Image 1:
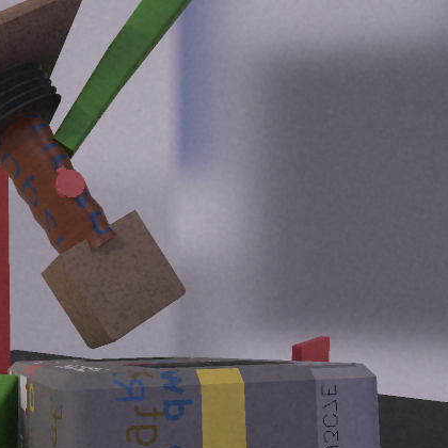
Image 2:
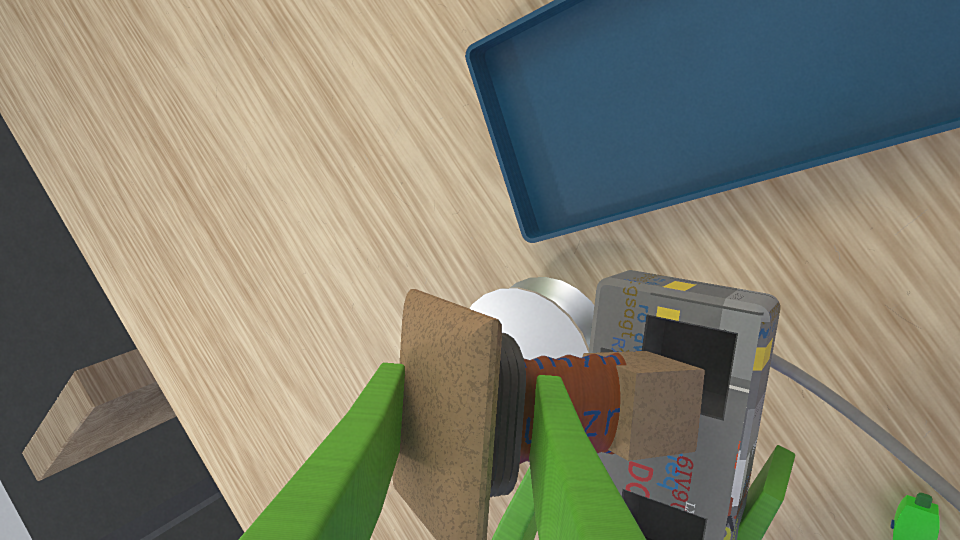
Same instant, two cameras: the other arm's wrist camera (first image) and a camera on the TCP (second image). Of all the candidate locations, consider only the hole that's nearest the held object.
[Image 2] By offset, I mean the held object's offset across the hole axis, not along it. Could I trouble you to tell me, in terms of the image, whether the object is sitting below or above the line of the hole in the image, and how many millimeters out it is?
Below, 7 mm
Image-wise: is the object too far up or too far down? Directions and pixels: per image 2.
Too far down
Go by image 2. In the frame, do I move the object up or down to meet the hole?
up
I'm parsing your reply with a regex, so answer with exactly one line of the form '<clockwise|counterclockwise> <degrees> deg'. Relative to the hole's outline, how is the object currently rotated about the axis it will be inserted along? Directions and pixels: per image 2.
counterclockwise 5 deg
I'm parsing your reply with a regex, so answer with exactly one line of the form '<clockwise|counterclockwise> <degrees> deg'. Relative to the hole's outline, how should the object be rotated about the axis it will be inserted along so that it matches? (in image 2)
clockwise 5 deg
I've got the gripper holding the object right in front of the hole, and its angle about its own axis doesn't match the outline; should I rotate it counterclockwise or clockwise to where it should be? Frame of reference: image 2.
Rotate it 5° clockwise.
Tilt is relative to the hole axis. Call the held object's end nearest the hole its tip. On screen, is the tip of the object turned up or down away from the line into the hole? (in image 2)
down
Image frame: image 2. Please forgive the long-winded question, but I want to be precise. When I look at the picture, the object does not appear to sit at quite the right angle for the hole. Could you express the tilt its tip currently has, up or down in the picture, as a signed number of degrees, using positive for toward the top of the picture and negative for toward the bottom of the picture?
-5°
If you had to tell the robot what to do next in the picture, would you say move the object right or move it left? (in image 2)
I'd say move it right.
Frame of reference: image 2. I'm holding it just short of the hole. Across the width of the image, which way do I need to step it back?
To the right.
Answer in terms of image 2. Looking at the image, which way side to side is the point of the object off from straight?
Right
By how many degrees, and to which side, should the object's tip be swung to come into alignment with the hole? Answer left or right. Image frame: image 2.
31 degrees, left
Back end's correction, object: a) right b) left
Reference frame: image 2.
a
